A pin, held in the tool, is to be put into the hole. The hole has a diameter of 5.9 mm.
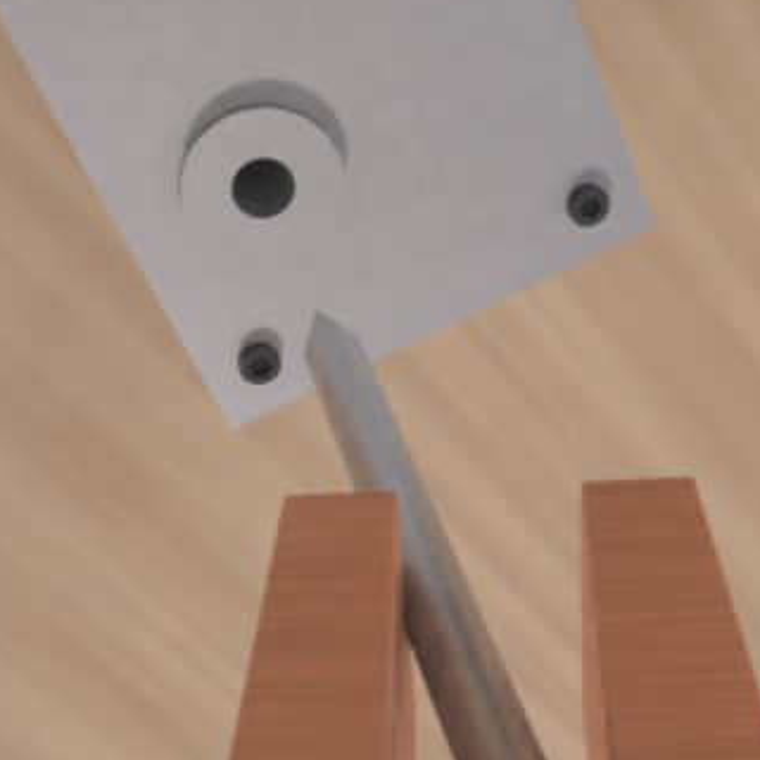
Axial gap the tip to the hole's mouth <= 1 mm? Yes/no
No
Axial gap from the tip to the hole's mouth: 27.9 mm
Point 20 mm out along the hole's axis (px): x=298, y=277
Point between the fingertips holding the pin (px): x=494, y=604
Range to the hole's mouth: 16.7 cm
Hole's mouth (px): x=263, y=188
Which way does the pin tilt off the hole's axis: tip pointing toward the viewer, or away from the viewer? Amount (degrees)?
0 degrees
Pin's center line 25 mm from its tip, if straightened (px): x=382, y=474
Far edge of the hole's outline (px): x=274, y=216
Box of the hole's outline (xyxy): [231, 157, 295, 218]
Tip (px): x=318, y=315
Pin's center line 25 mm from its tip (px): x=383, y=474
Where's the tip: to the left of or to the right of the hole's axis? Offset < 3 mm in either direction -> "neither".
neither
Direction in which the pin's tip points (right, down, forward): [-0.24, -0.49, 0.84]
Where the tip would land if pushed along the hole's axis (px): x=266, y=186
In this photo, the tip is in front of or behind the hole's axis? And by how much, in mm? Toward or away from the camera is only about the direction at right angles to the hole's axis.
0.1 mm in front
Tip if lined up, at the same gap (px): x=314, y=318
